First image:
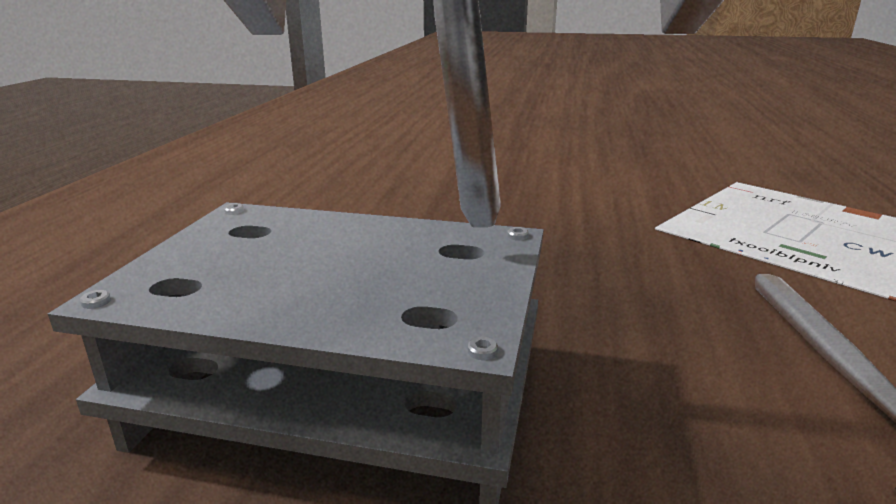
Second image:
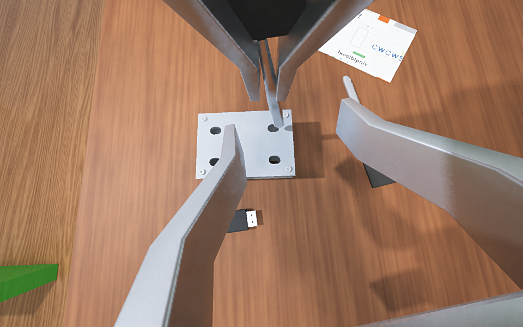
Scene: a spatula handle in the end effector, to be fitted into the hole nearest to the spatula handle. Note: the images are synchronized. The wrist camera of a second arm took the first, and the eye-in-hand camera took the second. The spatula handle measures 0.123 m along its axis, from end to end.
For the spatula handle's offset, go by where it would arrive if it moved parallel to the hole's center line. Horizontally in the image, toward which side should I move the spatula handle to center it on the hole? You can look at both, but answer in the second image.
The left.
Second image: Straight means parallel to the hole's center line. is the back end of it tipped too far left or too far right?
left
